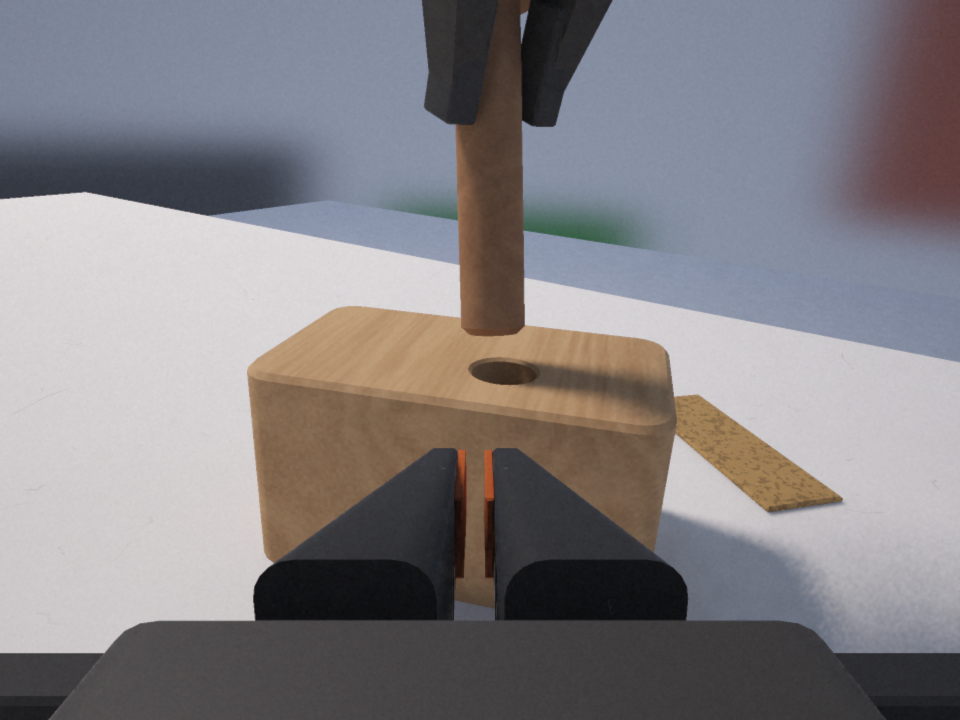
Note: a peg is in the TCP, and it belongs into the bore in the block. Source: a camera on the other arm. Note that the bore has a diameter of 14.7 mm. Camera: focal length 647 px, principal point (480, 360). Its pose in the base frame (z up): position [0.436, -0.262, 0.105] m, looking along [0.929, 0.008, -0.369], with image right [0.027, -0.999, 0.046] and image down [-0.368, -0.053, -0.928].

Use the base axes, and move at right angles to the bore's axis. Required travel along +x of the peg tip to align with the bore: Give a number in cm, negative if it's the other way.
-0.24

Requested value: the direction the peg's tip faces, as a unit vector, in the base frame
[-0.23, -0.08, -0.97]

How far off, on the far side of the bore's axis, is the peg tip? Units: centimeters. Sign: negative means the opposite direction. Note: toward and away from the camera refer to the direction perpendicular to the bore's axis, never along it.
0.23

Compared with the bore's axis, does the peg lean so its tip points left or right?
Right

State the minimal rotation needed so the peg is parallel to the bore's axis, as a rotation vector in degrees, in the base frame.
[4, -13, 0]

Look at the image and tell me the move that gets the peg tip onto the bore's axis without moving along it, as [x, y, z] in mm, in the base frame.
[-2.4, -2.9, 0.0]

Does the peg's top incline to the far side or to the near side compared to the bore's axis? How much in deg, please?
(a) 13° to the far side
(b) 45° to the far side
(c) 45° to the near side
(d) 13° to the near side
a

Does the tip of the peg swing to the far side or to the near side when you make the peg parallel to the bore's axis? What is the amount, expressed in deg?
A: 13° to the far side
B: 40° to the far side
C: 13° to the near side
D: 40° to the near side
A

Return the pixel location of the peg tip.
(493, 333)

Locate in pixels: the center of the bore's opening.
(504, 370)

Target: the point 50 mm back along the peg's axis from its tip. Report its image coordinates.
(488, 99)

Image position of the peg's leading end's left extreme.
(468, 334)

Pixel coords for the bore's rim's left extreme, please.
(471, 368)

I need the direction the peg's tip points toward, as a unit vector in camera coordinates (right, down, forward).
[0.02, 0.99, 0.14]

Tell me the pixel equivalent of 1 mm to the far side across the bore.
1.7

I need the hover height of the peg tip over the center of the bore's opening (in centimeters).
0.77 cm

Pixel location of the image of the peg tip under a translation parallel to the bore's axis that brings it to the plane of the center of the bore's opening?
(491, 365)
